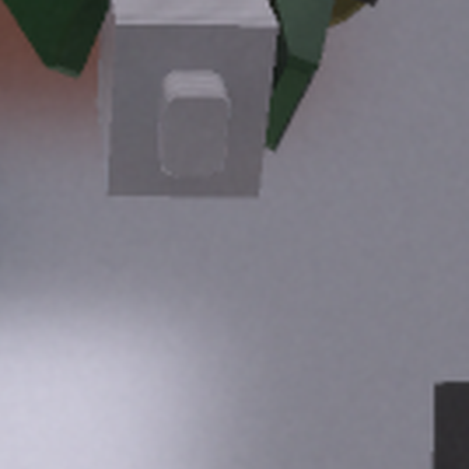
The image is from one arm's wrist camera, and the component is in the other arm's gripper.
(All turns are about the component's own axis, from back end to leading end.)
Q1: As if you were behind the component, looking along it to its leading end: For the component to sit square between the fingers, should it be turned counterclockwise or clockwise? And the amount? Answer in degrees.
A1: Counterclockwise, 20 degrees
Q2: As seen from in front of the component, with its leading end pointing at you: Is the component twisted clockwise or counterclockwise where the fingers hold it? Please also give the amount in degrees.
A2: Counterclockwise, 20 degrees
